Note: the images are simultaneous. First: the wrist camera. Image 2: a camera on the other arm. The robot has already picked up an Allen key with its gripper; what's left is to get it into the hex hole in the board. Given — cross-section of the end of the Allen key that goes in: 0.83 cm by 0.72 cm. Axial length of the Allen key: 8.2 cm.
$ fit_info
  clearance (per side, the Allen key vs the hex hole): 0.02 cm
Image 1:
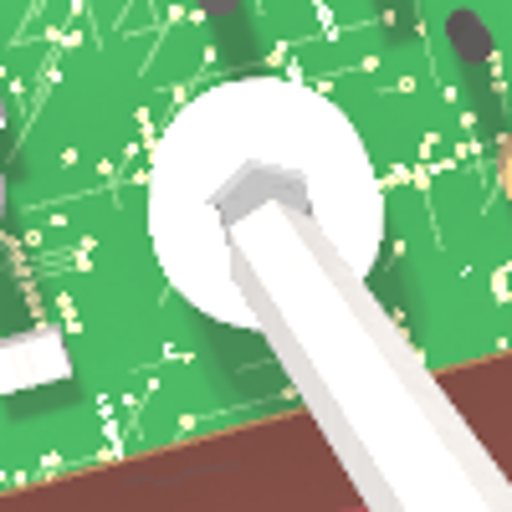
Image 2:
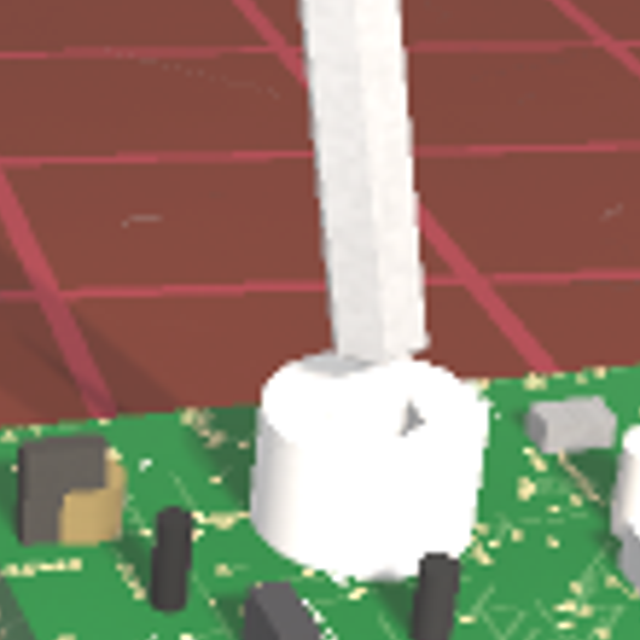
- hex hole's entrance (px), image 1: (267, 221)
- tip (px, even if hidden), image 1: (272, 246)
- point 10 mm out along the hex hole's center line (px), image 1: (274, 254)
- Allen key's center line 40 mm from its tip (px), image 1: (413, 459)
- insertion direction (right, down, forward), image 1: [-0.15, -0.35, 0.92]
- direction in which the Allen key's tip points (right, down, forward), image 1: [-0.32, -0.42, 0.85]
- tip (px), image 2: (379, 346)
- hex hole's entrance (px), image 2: (375, 404)
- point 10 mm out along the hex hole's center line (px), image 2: (389, 295)
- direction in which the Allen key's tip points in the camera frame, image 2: [0.09, 0.87, 0.49]
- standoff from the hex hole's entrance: 4.9 mm
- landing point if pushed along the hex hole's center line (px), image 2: (373, 399)
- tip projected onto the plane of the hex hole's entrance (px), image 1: (269, 230)

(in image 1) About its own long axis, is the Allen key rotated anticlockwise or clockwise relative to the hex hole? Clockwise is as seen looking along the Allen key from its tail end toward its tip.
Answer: clockwise

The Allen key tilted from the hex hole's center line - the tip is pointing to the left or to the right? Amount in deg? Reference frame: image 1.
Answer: left, 9.5°

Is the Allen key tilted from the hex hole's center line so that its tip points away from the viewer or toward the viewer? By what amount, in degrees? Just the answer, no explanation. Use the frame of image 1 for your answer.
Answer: toward, 6.9°

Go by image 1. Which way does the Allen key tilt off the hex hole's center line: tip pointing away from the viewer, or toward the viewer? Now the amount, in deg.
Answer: toward, 6.9°

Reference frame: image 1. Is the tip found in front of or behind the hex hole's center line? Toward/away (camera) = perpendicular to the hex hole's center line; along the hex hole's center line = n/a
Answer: behind

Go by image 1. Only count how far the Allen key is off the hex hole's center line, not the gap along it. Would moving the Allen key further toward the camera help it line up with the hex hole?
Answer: Yes

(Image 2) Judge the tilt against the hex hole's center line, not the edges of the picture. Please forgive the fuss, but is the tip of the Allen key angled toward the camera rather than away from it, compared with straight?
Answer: Yes

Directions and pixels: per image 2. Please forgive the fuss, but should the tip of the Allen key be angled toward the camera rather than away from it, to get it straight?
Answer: No

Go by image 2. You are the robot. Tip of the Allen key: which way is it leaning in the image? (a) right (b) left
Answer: a

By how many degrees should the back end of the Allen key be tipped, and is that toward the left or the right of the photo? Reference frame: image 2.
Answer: 11.2°, toward the right.
